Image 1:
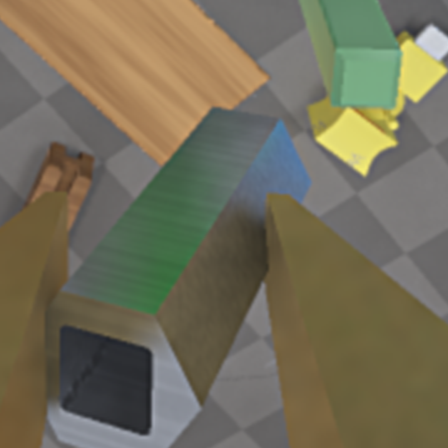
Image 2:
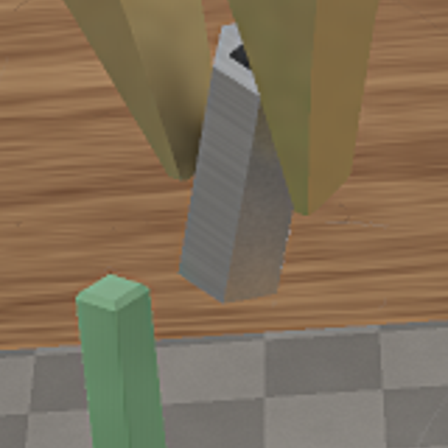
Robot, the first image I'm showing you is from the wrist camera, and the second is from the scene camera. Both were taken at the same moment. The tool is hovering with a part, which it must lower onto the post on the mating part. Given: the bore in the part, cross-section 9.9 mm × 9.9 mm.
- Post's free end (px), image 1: [367, 83]
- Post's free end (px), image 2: [111, 287]
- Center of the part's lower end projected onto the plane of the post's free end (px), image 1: [242, 153]
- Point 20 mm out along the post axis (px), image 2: [100, 183]
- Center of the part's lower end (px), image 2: [231, 264]
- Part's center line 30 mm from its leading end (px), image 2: [254, 139]

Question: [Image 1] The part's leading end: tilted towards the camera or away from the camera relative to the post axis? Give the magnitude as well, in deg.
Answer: Away, 12.2°

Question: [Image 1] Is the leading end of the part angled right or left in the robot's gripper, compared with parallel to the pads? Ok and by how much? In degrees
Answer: Right, 20.3°
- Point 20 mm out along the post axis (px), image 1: [399, 162]

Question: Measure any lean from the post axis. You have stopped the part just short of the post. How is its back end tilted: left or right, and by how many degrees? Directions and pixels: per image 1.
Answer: Left, 17.8°

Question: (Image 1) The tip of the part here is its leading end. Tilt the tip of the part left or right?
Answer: Left

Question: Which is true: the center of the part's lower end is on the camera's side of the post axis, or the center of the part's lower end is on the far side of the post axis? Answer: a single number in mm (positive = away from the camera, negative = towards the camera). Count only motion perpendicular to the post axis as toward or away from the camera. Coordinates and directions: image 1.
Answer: 7
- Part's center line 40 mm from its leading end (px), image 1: [138, 328]
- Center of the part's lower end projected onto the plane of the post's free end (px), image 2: [233, 282]
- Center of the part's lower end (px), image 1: [243, 167]

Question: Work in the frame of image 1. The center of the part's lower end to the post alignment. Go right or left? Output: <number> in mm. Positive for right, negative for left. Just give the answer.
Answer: 20

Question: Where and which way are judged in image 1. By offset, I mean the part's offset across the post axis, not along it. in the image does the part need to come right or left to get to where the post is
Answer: right

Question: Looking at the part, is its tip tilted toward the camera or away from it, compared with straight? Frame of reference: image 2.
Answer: away

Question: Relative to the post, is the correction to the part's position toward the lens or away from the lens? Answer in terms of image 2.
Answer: Away from the lens

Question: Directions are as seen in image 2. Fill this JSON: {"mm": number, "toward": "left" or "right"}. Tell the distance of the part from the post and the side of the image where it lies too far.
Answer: {"mm": 21, "toward": "right"}
